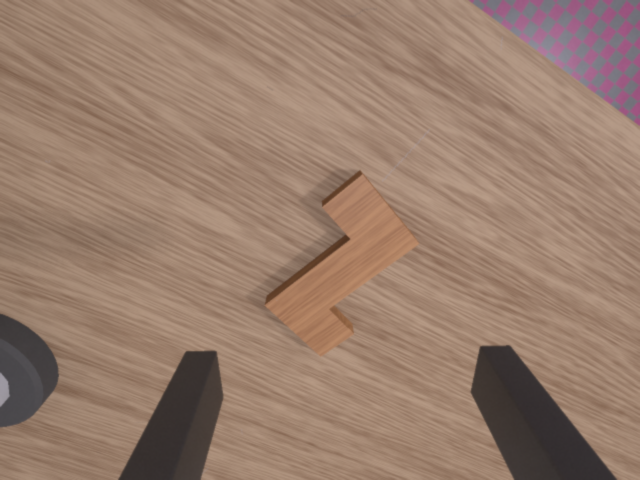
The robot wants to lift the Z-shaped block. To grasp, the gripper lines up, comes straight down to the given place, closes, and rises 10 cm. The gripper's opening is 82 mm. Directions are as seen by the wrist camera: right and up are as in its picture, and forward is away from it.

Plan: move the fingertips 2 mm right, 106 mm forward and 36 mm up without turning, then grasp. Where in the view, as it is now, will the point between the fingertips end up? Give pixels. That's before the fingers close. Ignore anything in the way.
[339, 251]

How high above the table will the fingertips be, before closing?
7 mm

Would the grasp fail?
Yes

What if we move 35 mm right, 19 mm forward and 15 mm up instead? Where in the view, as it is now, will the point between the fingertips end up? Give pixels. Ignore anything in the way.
[437, 315]

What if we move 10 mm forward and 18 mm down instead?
[346, 413]

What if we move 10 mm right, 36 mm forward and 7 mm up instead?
[365, 324]

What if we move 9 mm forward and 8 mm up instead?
[346, 340]

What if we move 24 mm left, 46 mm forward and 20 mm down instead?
[285, 380]

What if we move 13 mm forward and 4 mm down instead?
[345, 371]

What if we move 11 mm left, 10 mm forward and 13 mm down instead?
[315, 401]

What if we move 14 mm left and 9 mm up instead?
[305, 345]
